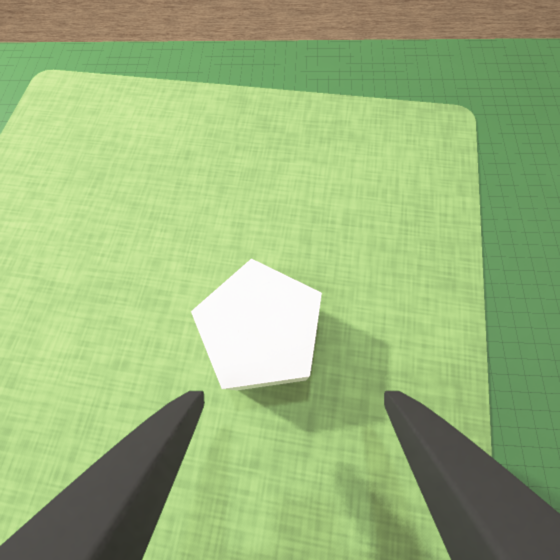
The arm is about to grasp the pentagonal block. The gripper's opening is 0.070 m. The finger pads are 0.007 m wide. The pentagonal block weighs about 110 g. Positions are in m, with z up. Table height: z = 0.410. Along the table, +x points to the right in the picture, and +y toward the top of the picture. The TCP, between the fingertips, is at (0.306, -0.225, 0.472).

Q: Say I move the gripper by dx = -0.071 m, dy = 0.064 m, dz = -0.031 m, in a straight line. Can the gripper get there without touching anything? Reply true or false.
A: false

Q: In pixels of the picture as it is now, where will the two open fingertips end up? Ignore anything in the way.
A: (101, 276) and (225, 274)

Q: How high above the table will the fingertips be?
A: 0.031 m
